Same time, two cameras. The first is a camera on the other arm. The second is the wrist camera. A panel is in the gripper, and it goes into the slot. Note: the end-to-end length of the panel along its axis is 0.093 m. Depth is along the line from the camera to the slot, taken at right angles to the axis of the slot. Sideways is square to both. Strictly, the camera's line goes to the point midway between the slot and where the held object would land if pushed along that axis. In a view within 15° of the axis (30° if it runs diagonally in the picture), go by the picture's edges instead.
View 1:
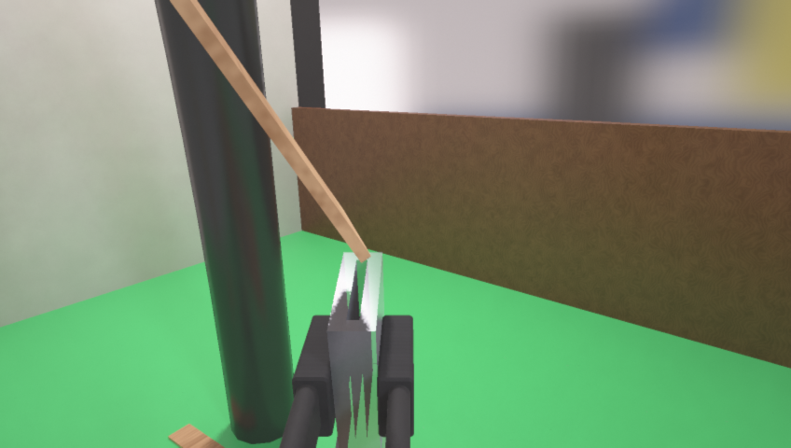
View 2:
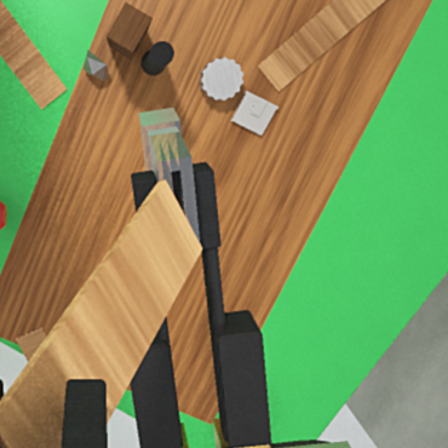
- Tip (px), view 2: (180, 215)
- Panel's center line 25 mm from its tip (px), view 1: (289, 147)
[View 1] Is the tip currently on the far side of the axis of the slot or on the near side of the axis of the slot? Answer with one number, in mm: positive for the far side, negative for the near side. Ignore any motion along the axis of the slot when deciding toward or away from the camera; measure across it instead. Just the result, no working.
2.8
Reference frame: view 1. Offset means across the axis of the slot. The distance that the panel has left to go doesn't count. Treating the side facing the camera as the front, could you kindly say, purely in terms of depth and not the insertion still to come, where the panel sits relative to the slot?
Behind it
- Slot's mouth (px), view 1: (357, 287)
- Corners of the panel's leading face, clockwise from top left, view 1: (335, 216), (344, 210), (371, 256), (361, 263)
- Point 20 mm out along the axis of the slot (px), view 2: (188, 233)
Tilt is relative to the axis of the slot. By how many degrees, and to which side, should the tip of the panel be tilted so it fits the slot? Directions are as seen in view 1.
27° to the left
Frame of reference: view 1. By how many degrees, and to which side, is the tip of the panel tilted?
27° to the right
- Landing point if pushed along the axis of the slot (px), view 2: (175, 201)
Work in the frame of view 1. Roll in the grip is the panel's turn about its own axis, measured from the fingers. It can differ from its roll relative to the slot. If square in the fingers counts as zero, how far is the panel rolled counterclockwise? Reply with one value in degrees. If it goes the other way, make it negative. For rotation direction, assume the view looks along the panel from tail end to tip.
32
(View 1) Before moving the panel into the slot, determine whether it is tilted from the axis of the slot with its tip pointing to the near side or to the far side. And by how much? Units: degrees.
6° to the far side
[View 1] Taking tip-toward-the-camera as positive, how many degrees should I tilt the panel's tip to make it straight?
6 degrees
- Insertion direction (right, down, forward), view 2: [0.04, -0.42, 0.91]
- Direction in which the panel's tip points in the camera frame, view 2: [0.44, -0.56, 0.70]
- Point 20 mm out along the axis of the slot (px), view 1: (353, 210)
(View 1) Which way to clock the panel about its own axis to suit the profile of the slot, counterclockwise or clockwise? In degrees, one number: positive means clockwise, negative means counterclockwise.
21
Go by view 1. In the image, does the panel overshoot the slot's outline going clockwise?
No.
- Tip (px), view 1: (352, 234)
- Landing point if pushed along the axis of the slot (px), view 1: (355, 280)
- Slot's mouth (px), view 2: (179, 208)
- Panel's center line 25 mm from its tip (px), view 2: (149, 265)
